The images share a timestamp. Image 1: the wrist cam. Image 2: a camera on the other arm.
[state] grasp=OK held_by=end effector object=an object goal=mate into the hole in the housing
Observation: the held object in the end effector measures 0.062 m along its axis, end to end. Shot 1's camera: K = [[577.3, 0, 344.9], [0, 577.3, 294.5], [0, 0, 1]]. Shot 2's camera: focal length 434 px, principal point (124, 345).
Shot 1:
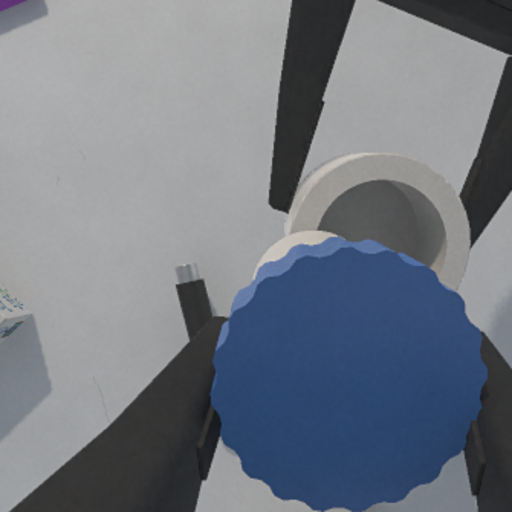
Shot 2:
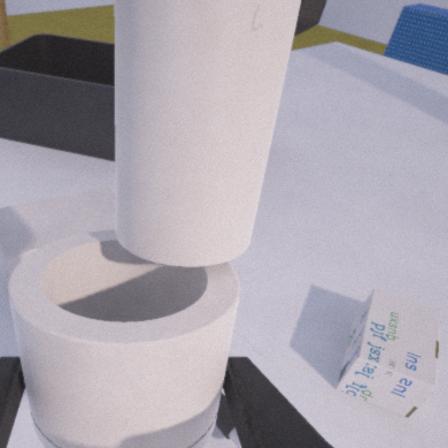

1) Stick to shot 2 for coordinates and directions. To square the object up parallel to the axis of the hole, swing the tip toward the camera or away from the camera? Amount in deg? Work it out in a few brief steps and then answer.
Tip at (181, 237)
30 mm back along its center line: (198, 71)
If it were straight, that would be at (196, 70)
The difference has a component of 0.9 px toward the camera
At about 0.75 px/mm, that's 0.9 / 0.75 = 1.2 mm
Its tail end leans asin(1.2 / 30) = 2° that way, so its tip points away from the camera
=> toward, 2°
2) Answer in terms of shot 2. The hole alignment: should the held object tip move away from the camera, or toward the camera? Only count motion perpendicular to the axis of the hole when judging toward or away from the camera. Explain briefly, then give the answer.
Shot 2: tip at (181, 237), hole at (124, 274)
Shot 1: tip at (312, 291), hole at (381, 248)
Let g be the gap along the axis, d the offset away from shot 2's camera, and s the offset to the right in shot 2
s ≈ 11.1 mm
In shot 2 it looks 7.8 mm out along the axis: 0.88 g + 0.48 d - 0.04 s = 7.8
In shot 1 it looks 17.6 mm across the axis (down is positive): 0.96 d + 0.29 s = 17.6
Solving: g = 1.2 mm, d = 15.0 mm
=> toward
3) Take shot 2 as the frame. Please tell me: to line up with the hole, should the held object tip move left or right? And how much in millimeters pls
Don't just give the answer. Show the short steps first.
Tip at (181, 237), hole at (124, 274)
Gap along the axis ≈ 1.2 mm
Pushed straight in, it lands at (181, 242)
Its miss has a component of 55.5 px right
Scale that way ≈ 4.99 px/mm
Offset = 55.5 / 4.99 = 11.1 mm
=> left, 11.1 mm
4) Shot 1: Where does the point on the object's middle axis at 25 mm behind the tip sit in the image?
(323, 316)
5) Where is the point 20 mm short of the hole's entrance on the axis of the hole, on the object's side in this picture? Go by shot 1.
(400, 264)
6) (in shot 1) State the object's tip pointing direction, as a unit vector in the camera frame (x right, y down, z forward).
[-0.14, -0.20, 0.97]
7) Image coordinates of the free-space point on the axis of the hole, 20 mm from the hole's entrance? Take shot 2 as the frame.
(124, 163)
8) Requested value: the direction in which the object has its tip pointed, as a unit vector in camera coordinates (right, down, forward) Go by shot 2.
[-0.01, 0.77, 0.64]
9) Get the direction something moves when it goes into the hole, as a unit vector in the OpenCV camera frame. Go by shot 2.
[0.00, 0.79, 0.61]
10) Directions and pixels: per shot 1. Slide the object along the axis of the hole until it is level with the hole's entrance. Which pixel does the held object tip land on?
(312, 289)
